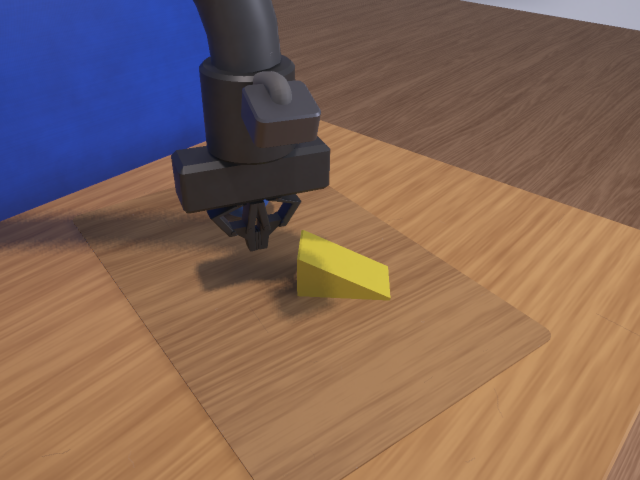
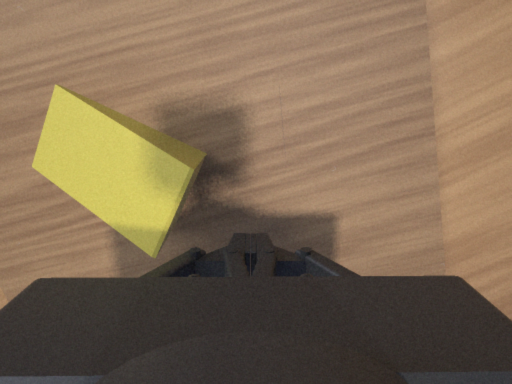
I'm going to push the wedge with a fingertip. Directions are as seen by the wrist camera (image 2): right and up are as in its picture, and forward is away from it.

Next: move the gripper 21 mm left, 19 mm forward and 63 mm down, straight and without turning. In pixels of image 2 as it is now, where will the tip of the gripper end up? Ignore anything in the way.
(213, 355)

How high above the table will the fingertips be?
36 mm

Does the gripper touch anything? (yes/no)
no
